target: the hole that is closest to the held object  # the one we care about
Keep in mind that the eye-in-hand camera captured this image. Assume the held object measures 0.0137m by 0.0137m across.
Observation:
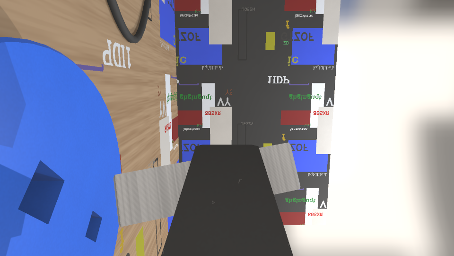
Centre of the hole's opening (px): [44, 193]
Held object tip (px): [122, 199]
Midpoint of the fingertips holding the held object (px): [226, 167]
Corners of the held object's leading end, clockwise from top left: [113, 177], [125, 178], [130, 218], [118, 224]
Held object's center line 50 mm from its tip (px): [285, 167]
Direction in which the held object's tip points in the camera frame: [-0.98, 0.17, -0.13]
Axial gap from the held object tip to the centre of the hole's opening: 23.1 mm
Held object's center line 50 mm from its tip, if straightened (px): [293, 199]
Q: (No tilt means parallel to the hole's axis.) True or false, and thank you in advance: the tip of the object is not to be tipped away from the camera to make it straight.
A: False
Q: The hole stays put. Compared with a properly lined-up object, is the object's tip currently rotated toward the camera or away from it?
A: The tip is rotated 4.5° toward the camera.
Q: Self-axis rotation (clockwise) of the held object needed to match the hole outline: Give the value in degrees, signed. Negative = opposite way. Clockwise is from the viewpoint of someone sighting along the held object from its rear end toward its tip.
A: 24.0
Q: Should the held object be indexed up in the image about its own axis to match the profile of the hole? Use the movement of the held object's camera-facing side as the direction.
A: Yes
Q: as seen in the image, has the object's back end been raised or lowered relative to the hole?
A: it's been raised.
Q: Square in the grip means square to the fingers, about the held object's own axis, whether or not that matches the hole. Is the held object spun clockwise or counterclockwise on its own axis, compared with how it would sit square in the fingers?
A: Counterclockwise
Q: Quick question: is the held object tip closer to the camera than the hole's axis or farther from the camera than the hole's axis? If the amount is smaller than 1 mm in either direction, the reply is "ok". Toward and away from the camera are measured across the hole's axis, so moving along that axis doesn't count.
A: ok
